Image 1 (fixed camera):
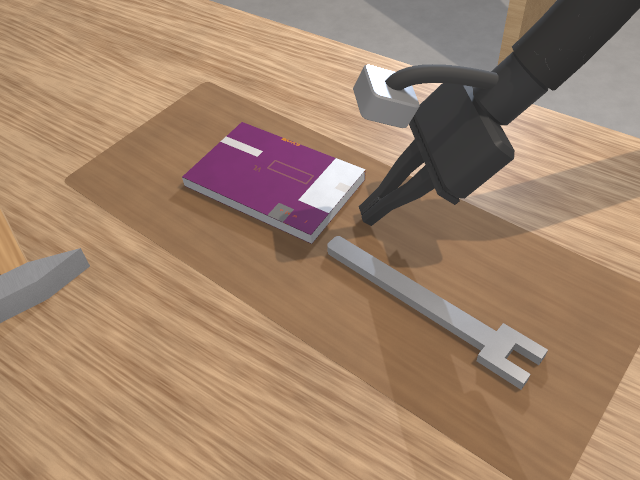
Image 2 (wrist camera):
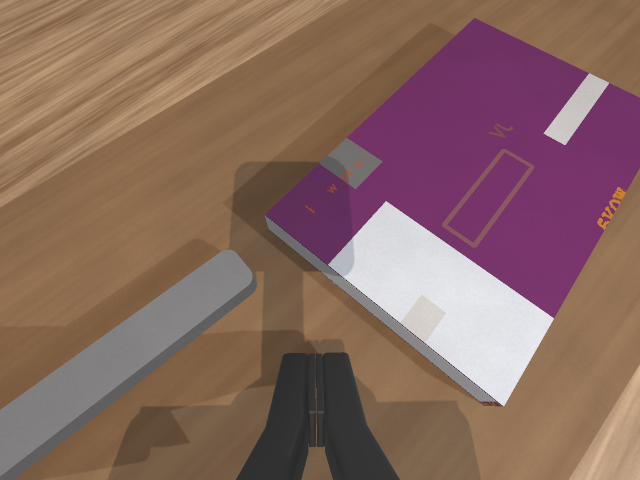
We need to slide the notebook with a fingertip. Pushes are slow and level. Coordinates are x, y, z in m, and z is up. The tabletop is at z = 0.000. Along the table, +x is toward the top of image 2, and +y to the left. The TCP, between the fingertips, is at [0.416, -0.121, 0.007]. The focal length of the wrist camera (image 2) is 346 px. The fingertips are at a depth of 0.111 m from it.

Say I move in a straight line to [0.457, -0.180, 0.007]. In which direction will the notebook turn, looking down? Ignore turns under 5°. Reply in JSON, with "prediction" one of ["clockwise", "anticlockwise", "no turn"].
{"prediction": "anticlockwise"}
